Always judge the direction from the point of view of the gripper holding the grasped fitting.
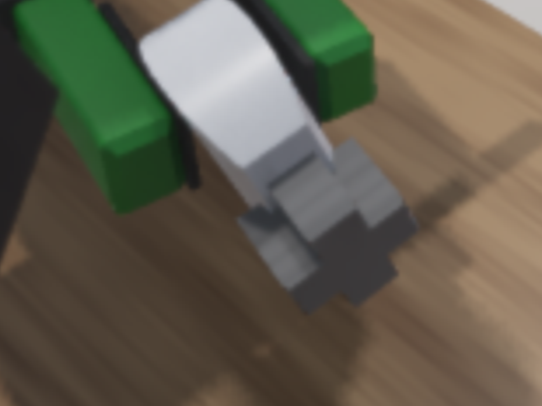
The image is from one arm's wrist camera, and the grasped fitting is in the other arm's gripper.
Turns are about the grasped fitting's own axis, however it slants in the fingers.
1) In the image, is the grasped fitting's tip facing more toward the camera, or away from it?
Toward

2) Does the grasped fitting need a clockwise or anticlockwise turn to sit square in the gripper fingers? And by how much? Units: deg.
Anticlockwise, 17 deg
